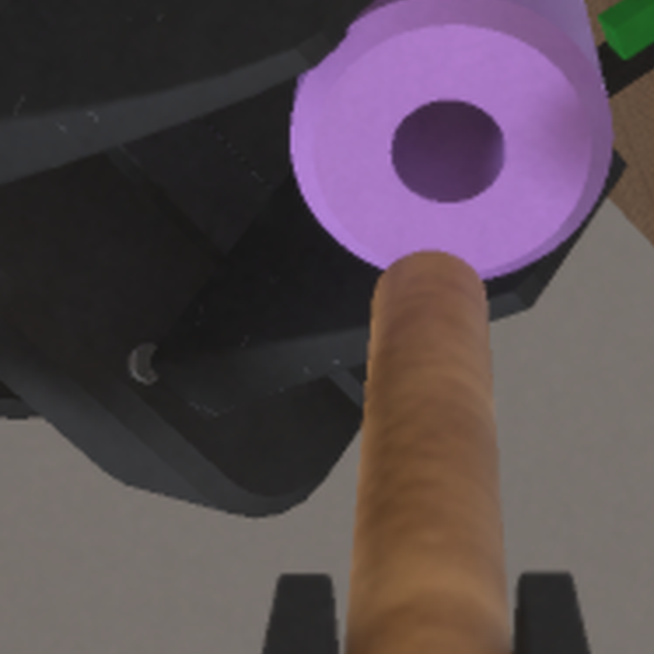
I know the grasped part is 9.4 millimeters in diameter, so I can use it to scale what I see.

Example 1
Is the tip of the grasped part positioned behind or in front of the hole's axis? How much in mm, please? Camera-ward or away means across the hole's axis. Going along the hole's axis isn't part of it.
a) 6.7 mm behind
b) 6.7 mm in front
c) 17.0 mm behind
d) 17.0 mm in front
a
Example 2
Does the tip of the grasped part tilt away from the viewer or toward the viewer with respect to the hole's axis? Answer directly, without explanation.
away
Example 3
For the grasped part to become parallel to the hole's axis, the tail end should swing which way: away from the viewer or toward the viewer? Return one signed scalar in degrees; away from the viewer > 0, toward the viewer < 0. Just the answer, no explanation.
8
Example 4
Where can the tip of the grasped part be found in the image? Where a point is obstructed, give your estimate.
(430, 303)
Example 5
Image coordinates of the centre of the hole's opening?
(448, 152)
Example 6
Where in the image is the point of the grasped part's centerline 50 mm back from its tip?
(427, 648)
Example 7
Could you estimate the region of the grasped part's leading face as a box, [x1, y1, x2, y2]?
[373, 250, 486, 354]
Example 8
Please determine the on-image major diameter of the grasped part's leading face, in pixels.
114 px
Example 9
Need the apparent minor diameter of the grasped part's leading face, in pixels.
104 px
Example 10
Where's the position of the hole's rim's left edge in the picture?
(390, 153)
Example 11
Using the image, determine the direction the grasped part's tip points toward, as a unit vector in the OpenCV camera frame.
[-0.01, -0.43, 0.90]
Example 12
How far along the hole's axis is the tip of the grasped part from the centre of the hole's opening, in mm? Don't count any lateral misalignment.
14.6 mm
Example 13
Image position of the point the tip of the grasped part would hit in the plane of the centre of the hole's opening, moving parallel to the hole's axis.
(429, 219)
